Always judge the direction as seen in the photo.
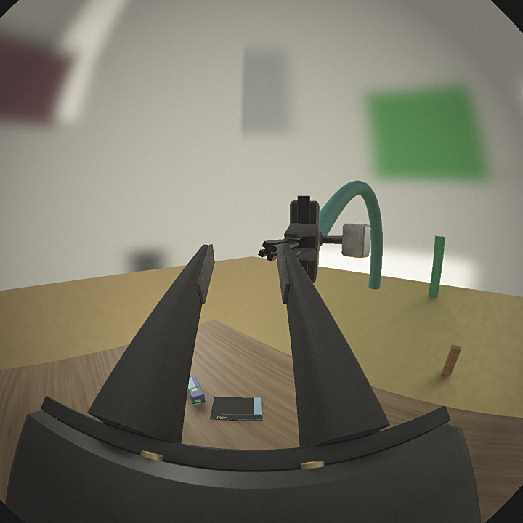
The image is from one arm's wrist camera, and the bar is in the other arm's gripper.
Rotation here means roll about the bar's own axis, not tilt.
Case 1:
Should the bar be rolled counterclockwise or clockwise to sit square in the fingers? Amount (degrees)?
counterclockwise, 24°
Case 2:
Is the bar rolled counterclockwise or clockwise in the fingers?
clockwise
